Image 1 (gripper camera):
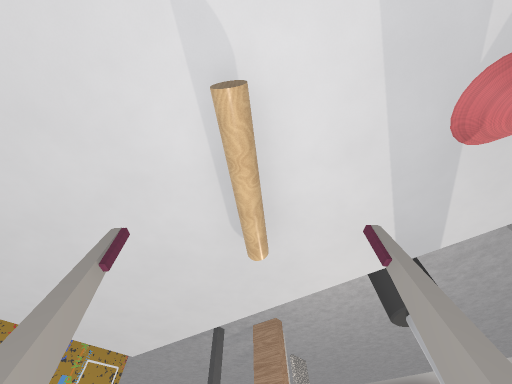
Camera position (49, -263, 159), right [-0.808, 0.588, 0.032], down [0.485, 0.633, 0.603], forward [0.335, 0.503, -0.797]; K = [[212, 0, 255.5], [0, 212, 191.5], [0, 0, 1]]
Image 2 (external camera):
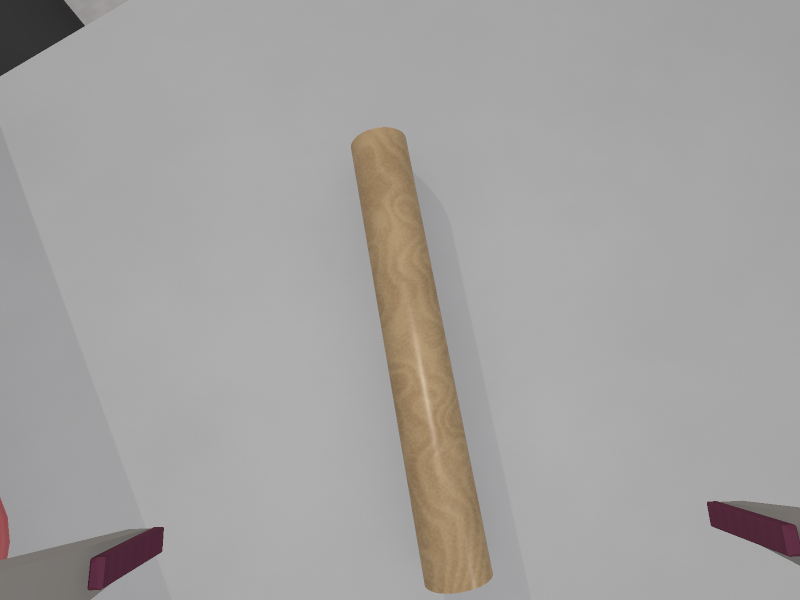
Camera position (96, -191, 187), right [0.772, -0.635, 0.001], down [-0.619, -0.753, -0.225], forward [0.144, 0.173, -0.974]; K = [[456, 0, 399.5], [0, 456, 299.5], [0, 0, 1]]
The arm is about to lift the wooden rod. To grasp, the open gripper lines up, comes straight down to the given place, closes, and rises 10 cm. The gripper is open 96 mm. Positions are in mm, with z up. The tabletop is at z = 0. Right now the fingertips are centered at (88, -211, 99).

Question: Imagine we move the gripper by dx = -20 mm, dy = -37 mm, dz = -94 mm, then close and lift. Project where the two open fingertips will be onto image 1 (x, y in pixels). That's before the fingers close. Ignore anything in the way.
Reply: (162, 75) and (312, 77)

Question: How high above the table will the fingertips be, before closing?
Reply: 6 mm

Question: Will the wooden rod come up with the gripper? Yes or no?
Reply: No

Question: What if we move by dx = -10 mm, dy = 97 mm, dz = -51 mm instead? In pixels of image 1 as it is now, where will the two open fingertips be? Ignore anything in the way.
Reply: (271, 243) and (388, 241)

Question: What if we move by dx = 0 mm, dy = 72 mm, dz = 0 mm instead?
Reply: (240, 298) and (404, 294)
